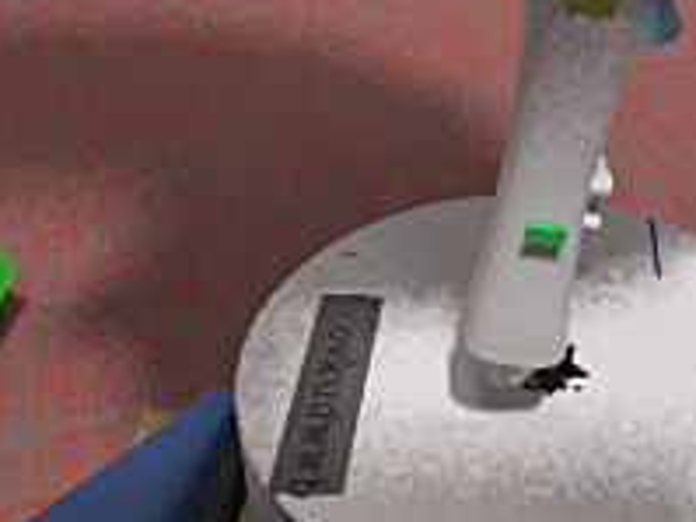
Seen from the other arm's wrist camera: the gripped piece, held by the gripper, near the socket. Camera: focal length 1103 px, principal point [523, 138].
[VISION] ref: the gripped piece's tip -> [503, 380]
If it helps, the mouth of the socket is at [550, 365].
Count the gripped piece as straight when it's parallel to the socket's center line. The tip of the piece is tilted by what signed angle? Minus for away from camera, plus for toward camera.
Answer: +6°
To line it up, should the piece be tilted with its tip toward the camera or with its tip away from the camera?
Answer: Tilt it 6° with its tip away from the camera.
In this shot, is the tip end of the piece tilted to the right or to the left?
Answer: It's tilted to the left.
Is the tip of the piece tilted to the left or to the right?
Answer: The tip is tilted to the left.
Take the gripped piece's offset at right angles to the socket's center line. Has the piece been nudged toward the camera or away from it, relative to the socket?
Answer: Toward it
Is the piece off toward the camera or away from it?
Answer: toward
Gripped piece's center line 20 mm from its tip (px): [544, 183]
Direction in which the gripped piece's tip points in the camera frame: [-0.17, 0.89, 0.42]
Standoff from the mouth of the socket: 3 mm
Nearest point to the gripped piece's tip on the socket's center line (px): [551, 341]
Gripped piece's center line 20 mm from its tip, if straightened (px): [506, 192]
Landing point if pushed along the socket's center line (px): [502, 404]
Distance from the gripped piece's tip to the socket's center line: 7 mm
